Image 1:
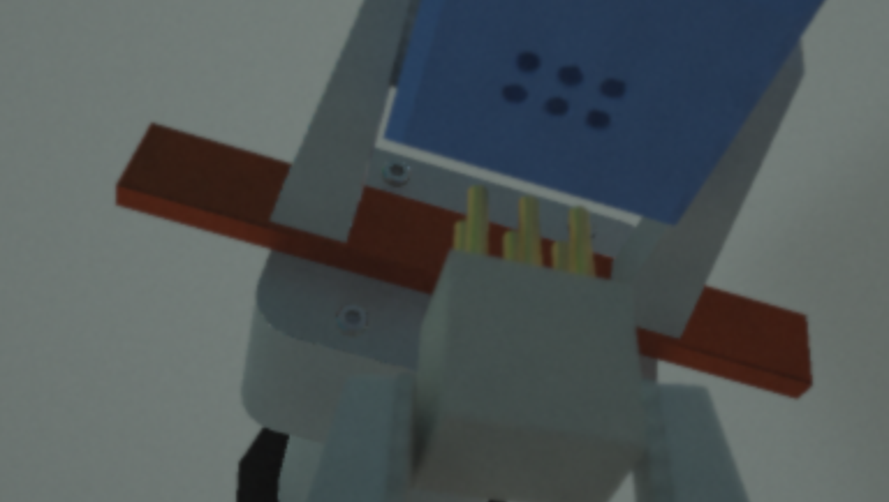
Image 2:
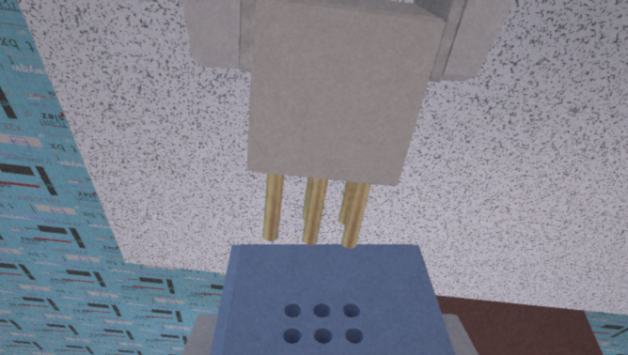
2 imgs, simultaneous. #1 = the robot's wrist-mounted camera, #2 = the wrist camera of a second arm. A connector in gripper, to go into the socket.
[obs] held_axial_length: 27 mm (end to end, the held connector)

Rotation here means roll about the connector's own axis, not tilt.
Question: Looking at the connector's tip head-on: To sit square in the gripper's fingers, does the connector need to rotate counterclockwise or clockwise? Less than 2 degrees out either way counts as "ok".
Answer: Clockwise
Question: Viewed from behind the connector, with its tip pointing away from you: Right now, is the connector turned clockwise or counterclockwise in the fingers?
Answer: Clockwise
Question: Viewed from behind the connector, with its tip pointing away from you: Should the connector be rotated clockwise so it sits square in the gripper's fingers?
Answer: No
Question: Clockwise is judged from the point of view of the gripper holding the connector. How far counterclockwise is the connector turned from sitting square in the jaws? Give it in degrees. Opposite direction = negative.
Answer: -14
